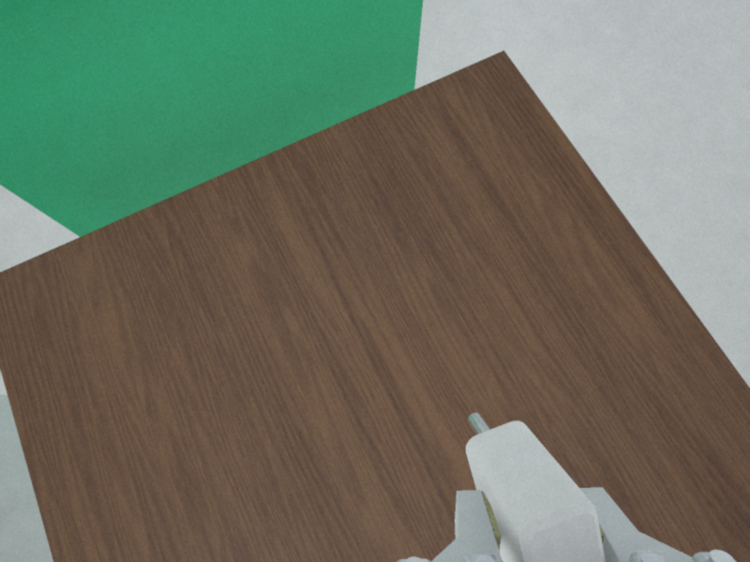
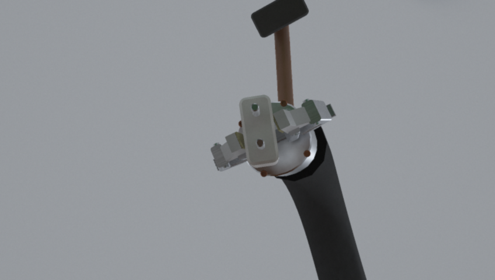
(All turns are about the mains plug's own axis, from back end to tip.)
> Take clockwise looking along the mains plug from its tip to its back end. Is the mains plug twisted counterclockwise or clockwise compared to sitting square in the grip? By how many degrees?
16° clockwise
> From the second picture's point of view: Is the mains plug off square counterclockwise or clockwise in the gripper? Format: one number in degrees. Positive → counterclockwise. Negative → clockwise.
-16
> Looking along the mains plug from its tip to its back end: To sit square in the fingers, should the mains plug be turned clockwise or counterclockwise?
counterclockwise
